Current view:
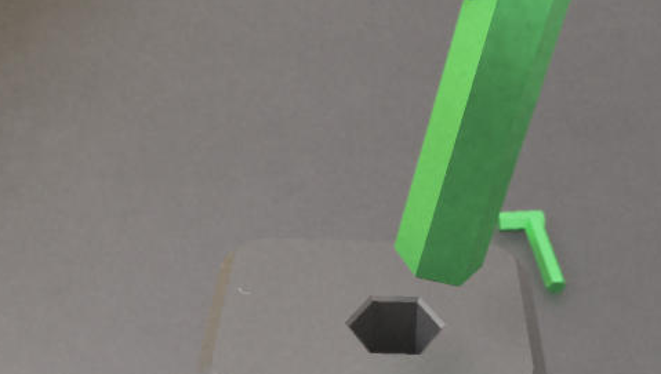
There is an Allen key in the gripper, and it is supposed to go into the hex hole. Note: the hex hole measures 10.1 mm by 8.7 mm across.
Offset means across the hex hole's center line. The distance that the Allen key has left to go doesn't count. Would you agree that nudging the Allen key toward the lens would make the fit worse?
No
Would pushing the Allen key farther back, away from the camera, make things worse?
Yes
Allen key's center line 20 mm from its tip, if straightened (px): (446, 96)
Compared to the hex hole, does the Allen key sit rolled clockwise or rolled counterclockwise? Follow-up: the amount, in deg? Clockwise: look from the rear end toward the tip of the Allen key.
clockwise, 3 degrees
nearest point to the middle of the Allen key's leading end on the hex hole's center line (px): (397, 265)
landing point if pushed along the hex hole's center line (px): (433, 319)
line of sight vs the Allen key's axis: 55 degrees
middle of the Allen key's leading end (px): (436, 261)
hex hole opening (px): (395, 324)
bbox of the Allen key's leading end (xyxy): [401, 238, 472, 285]
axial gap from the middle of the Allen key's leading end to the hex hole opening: 7.9 mm
